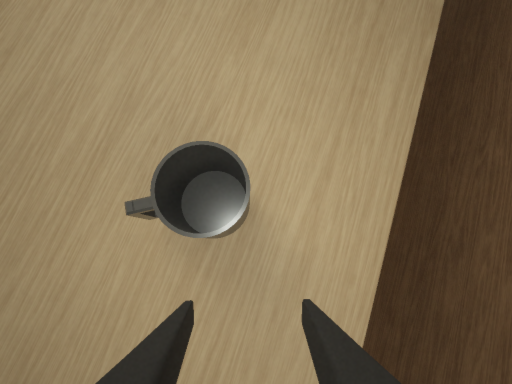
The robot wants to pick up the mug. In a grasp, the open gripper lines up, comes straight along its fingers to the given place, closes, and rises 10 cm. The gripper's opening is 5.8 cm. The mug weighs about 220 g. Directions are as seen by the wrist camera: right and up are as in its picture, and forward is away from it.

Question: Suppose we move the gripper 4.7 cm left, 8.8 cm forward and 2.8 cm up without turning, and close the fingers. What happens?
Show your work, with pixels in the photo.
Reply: Open fingertips: (167, 231) and (231, 231)
Their height above the table: 5.8 cm
Way in: a finger hits the mug at (231, 227).
Answer: A finger hits the mug on the way in.
